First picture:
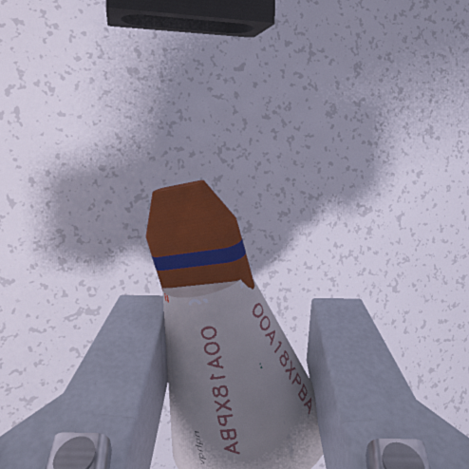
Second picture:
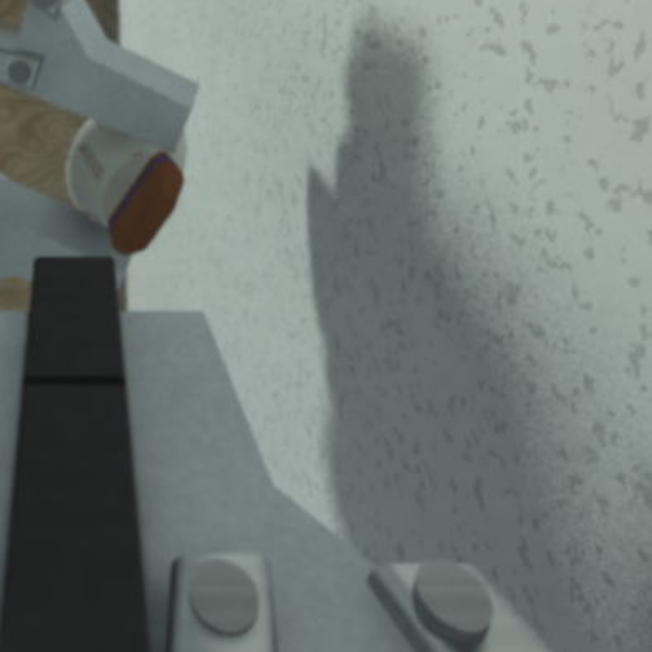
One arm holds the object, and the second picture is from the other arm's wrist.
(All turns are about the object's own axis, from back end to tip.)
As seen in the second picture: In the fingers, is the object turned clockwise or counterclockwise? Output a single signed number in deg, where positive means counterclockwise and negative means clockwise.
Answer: -16
